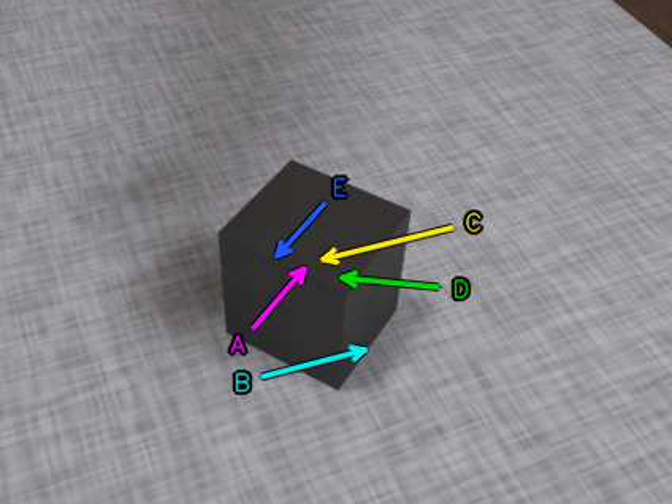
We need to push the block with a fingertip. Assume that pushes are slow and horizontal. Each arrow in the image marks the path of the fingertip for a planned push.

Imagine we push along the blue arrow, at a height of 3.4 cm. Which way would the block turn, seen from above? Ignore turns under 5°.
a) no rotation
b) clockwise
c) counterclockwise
c
